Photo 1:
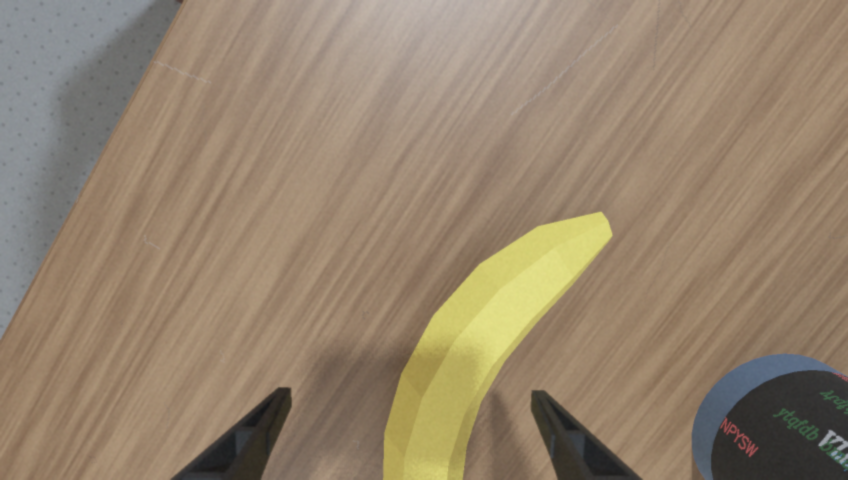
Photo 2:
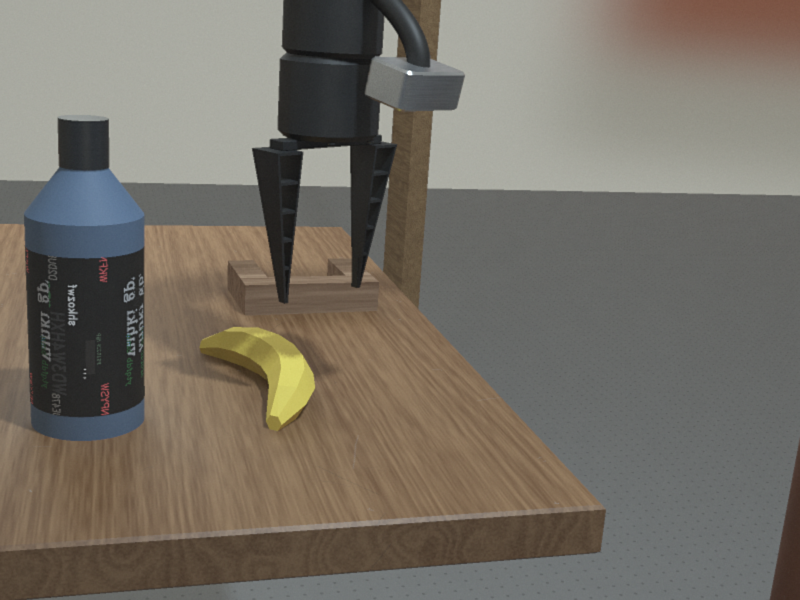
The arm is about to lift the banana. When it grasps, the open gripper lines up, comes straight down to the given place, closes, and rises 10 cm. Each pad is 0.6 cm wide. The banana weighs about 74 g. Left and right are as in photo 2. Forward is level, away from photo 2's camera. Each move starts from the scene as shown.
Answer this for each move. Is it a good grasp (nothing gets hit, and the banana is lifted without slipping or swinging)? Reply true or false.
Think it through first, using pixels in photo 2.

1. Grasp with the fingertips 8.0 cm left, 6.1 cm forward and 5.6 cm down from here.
Open fingertips: (179, 346) and (247, 330)
Their height above the table: 1.1 cm
Way in: clear.
The fingers overlap it by 0.4 cm from their tips.
They meet a corner or a slope.
That's too steep for friction to hold.
Answer: false

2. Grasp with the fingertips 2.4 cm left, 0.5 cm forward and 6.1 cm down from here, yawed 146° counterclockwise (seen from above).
Open fingertips: (237, 375) and (327, 374)
Their height above the table: 0.6 cm
Way in: clear.
The fingers overlap it by 2.1 cm from their tips.
Width at the pads: 3.2 cm
Once gripped, the pads press on it about 15° from head-on.
Weight: about 74 g
Center of mass: (271, 366), 0.4 cm horizontally from the middle of where it's gripped
The pads can hold that.
Answer: true

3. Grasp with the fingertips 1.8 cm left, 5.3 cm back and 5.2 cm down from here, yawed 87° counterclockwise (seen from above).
Open fingertips: (252, 380) and (314, 410)
Their height above the table: 1.5 cm
Way in: clear.
The fingers overlap it by 0.8 cm from their tips.
They meet a corner or a slope.
That's too steep for friction to hold.
Answer: false
